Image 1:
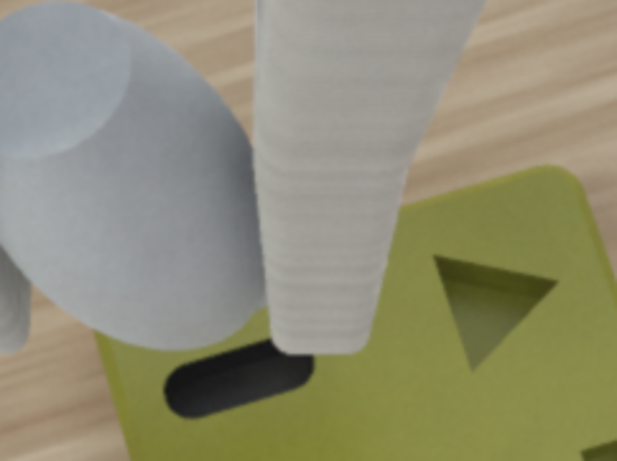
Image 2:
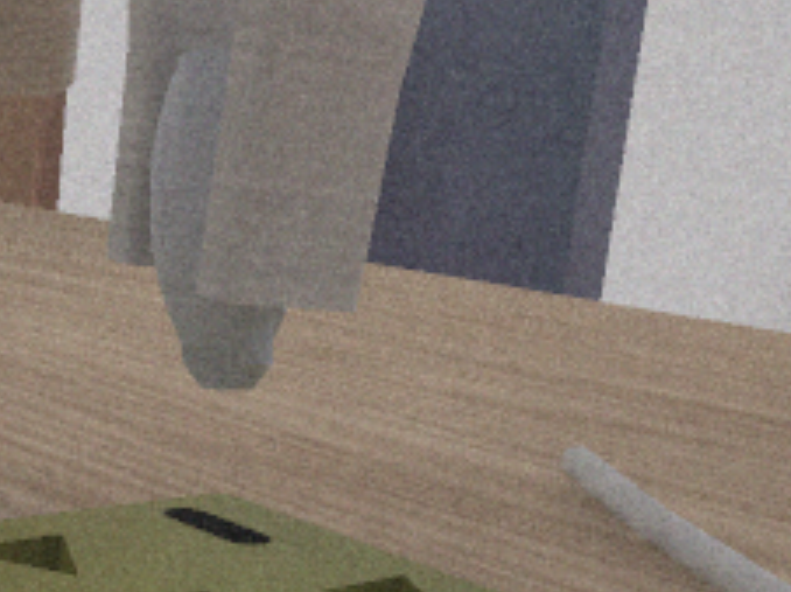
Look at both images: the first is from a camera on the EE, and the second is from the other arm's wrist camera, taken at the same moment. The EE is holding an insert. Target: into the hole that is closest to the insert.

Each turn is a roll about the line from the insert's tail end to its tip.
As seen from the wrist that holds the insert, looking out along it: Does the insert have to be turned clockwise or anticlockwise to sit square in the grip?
clockwise
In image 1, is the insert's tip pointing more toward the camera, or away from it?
away
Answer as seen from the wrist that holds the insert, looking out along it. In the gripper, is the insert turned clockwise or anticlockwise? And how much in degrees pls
anticlockwise, 14 deg
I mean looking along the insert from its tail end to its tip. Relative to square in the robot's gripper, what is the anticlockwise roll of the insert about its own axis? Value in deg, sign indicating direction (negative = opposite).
14
